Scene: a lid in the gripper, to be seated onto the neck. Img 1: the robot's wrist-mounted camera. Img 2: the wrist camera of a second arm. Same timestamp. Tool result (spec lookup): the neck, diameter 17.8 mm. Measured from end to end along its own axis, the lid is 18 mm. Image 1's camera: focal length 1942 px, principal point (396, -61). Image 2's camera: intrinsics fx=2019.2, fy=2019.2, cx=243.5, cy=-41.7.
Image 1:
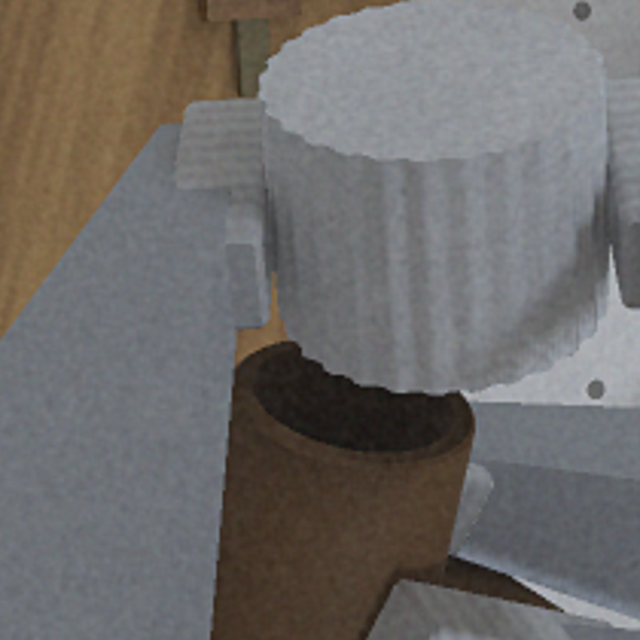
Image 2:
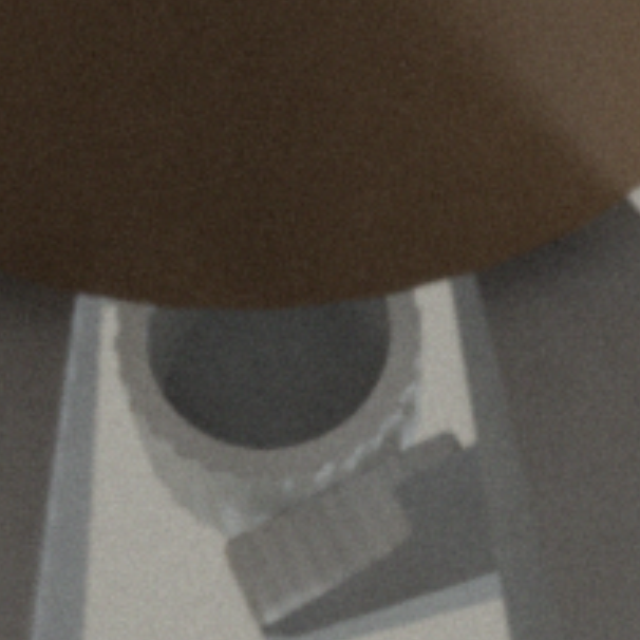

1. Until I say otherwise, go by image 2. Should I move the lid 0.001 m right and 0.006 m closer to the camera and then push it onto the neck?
Not yet. That move goes the wrong way. Tilt the lid's tail end 16° closer to the camera, pivoting on its leading end. Shift the lid 0.001 m right and 0.006 m farther from the camera. Then slide it straight on.
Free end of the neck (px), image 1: (353, 397)
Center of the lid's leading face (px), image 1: (443, 293)
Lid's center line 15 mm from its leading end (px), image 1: (433, 109)
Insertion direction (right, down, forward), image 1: [-0.19, 0.95, 0.26]
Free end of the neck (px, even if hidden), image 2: (271, 204)
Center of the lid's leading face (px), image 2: (267, 328)
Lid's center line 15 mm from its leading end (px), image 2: (277, 395)
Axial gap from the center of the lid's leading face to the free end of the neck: 0.008 m
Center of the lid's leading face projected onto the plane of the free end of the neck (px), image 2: (263, 265)
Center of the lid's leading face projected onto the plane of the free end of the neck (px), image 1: (423, 387)

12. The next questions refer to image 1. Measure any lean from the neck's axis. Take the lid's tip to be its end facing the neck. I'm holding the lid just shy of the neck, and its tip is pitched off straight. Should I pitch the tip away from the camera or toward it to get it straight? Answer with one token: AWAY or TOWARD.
TOWARD

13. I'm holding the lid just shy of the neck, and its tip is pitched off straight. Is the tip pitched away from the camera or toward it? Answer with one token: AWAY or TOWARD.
AWAY
